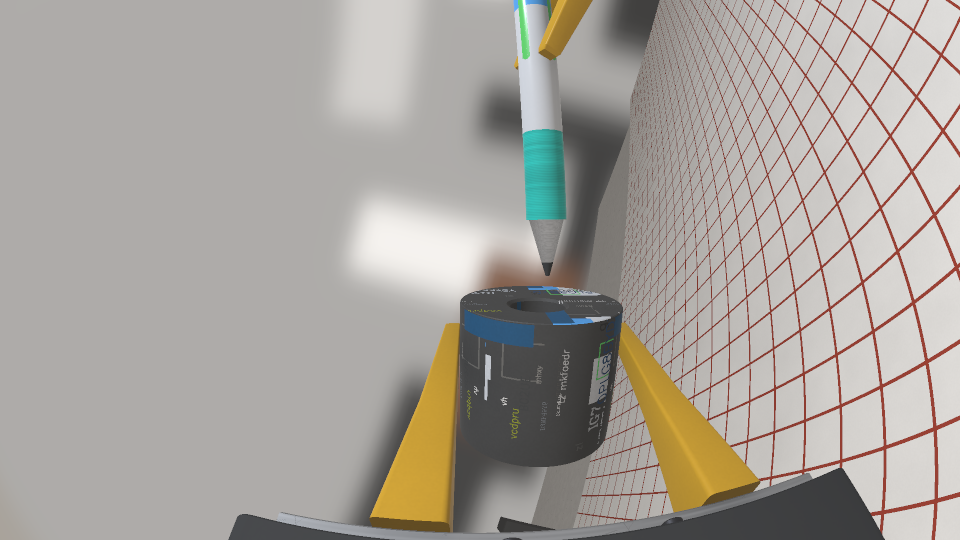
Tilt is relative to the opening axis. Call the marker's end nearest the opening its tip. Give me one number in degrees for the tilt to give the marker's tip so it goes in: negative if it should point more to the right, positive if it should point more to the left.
+3°
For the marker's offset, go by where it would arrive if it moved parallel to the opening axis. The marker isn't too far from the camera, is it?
No, it isn't.
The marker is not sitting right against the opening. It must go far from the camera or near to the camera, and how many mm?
Far from the camera, by 4.0 mm.
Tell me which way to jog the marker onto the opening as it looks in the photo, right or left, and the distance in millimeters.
Left, 2.8 millimeters
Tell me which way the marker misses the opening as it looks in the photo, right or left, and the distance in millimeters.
Right, 2.8 millimeters
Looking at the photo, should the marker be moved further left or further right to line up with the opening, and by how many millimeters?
Further left, 2.8 mm
